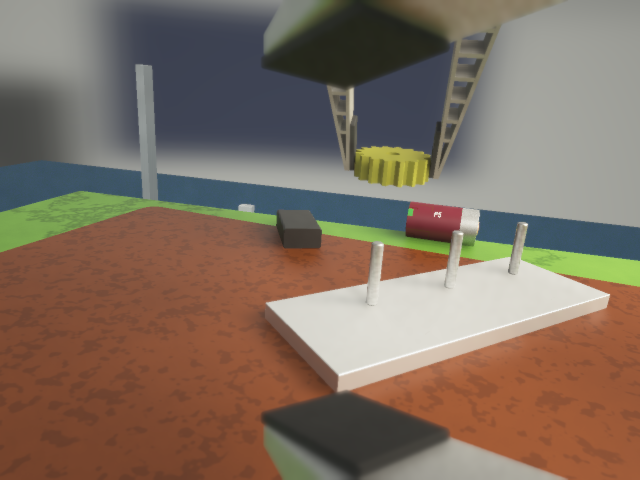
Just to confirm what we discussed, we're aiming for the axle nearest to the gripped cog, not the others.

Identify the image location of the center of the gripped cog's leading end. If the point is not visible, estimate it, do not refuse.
(390, 177)

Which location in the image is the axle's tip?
(377, 242)

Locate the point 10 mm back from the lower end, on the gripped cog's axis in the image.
(392, 158)

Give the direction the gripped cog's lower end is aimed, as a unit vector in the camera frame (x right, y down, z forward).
[-0.05, 0.92, 0.38]

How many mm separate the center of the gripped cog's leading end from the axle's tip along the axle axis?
37.0 mm

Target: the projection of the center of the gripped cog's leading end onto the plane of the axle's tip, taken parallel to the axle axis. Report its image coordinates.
(383, 242)

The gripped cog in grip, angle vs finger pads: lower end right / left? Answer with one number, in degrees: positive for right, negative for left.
0

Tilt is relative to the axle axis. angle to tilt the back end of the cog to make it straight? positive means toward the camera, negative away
-4°

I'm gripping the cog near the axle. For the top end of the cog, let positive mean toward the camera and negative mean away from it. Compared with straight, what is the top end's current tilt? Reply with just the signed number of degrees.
4

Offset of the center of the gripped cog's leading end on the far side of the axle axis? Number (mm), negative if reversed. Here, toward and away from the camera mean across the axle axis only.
+0.5
